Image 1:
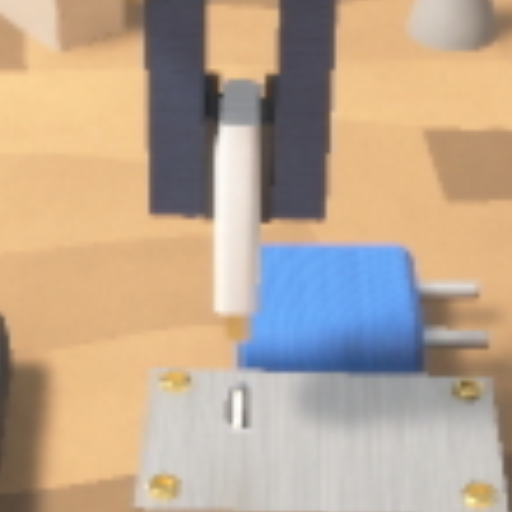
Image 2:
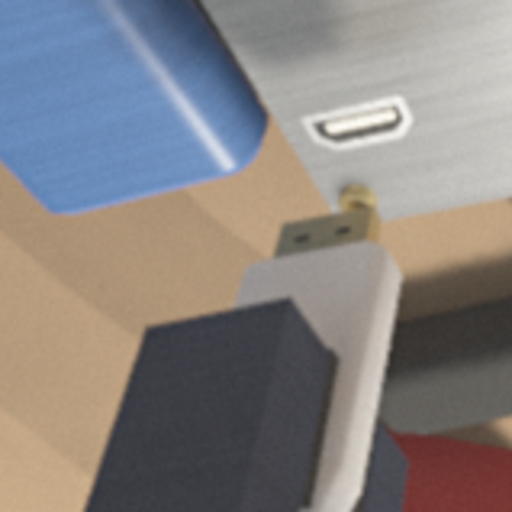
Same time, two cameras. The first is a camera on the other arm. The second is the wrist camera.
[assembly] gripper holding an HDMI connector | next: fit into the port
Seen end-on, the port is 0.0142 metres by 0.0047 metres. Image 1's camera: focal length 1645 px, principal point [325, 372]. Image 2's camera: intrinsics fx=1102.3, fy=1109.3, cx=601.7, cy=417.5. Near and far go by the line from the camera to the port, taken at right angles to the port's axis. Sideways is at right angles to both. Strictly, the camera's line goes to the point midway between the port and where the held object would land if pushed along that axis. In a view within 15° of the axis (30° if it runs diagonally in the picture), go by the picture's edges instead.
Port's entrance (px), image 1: [237, 406]
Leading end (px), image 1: [238, 322]
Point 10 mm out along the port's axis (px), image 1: [238, 368]
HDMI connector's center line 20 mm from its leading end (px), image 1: [239, 239]
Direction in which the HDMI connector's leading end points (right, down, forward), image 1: [-0.04, 0.79, 0.61]
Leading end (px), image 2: [335, 224]
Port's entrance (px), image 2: [360, 125]
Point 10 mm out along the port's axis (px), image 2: [349, 169]
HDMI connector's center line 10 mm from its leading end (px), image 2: [322, 276]
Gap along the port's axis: 21.6 mm
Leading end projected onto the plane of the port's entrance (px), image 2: [360, 125]
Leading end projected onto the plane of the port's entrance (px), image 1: [237, 406]
